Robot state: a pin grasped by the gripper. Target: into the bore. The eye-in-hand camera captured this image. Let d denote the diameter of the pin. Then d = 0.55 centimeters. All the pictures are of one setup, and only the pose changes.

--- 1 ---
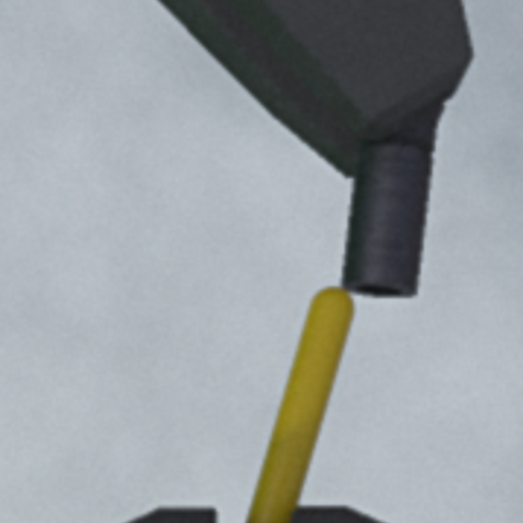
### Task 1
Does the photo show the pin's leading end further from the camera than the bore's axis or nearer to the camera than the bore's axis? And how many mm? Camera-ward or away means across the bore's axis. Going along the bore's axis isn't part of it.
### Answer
Nearer, 7.5 mm

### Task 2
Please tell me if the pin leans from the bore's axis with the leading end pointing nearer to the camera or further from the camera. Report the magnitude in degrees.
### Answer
Further, 1°

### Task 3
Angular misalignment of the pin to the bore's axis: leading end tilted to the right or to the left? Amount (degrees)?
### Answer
Right, 10°

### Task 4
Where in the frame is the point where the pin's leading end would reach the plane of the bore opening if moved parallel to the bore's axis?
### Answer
(340, 274)

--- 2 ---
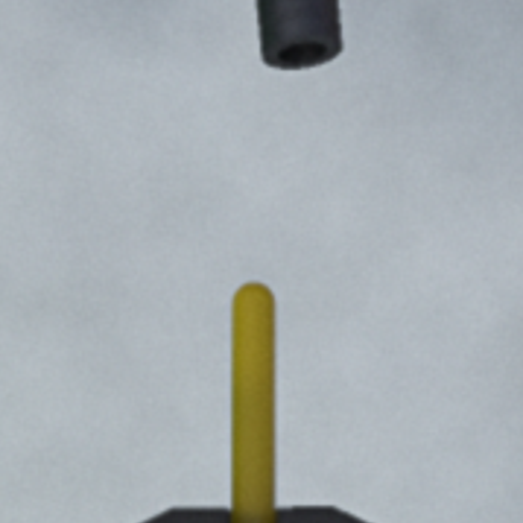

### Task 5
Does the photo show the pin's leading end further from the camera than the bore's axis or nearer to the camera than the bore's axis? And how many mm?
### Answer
Further, 5.8 mm

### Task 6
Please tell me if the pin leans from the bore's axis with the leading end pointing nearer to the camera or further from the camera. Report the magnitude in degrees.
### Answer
Further, 10°

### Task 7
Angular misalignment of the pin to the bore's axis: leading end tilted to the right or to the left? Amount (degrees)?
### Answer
Right, 5°

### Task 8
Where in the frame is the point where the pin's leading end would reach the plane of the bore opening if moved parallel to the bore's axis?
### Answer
(233, 81)

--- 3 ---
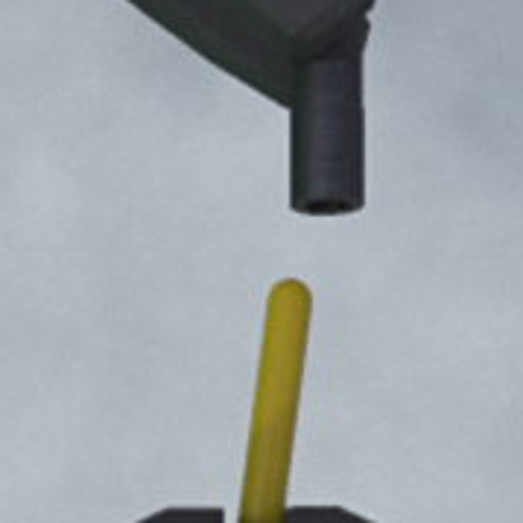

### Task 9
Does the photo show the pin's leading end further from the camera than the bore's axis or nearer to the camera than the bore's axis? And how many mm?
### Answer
Nearer, 10.5 mm

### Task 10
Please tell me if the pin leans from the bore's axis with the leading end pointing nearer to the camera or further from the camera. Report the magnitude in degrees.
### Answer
Nearer, 1°

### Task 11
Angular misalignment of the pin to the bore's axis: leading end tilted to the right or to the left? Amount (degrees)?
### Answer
Right, 8°

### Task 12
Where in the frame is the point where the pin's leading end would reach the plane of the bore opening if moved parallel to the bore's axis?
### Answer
(292, 181)

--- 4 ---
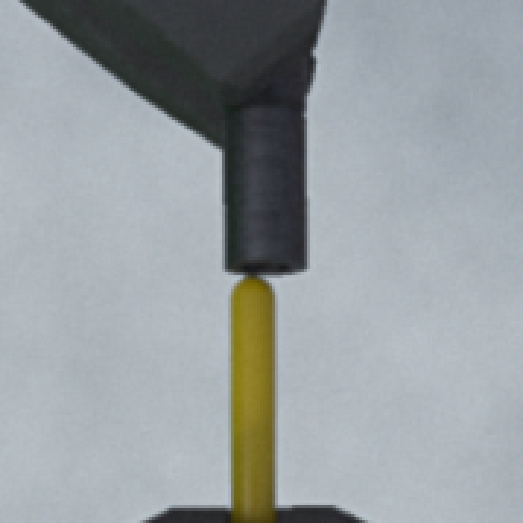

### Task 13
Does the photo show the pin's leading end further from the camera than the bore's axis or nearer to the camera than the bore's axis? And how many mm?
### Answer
Further, 4.1 mm

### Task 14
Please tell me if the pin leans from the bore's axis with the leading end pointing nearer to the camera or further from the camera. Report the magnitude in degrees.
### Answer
0°

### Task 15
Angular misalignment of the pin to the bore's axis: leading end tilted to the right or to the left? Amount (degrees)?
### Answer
0°

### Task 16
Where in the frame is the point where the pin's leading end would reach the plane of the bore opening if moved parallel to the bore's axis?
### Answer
(252, 275)

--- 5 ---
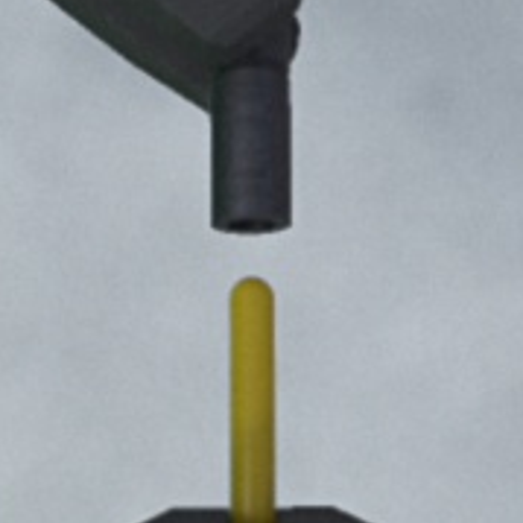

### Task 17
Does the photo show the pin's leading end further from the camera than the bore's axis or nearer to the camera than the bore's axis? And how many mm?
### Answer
0.0 mm

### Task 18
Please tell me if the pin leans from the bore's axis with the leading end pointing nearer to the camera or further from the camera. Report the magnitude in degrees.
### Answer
0°

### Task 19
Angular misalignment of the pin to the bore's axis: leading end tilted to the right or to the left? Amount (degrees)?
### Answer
0°

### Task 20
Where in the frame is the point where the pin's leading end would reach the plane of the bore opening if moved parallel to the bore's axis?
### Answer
(251, 225)

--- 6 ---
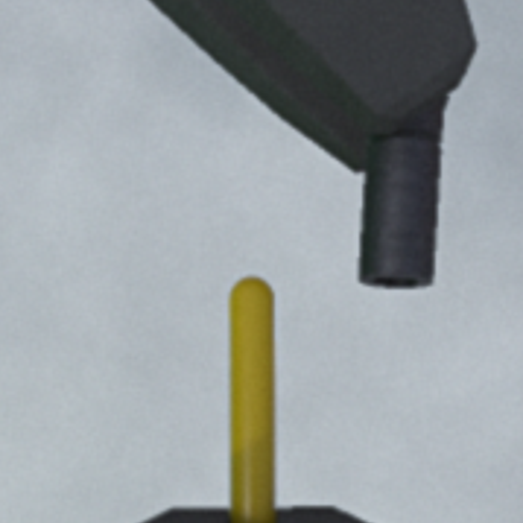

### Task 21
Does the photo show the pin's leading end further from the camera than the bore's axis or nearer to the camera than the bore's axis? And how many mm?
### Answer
Nearer, 10.6 mm

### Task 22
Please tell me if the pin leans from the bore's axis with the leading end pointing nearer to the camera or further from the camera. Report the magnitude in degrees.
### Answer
0°

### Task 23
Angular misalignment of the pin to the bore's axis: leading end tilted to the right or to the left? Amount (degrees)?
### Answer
Left, 4°

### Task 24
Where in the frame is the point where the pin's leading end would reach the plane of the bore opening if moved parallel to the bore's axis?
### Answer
(252, 257)

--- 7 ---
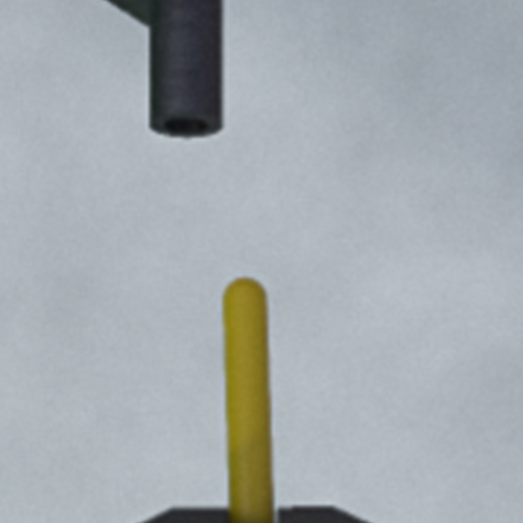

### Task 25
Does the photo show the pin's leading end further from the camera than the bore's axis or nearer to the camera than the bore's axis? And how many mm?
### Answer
Nearer, 8.9 mm

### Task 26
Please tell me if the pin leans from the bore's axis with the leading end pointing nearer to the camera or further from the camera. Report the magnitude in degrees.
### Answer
Further, 2°

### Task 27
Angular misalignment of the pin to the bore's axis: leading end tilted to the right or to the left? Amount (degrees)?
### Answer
Left, 2°

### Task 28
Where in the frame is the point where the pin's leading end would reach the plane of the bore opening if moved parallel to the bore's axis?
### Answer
(244, 100)

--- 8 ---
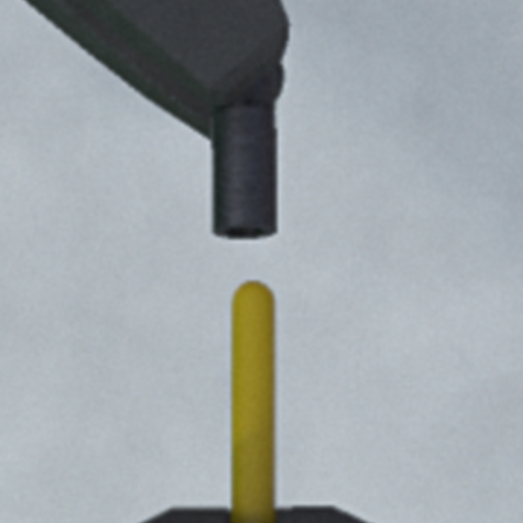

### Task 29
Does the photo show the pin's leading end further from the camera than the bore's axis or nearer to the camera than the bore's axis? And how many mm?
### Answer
Nearer, 25.0 mm

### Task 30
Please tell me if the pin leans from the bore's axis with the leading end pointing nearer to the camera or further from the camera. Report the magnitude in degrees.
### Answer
Further, 9°

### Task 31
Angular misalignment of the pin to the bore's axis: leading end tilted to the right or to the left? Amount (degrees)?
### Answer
0°

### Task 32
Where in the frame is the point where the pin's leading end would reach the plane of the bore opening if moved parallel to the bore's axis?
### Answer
(252, 183)
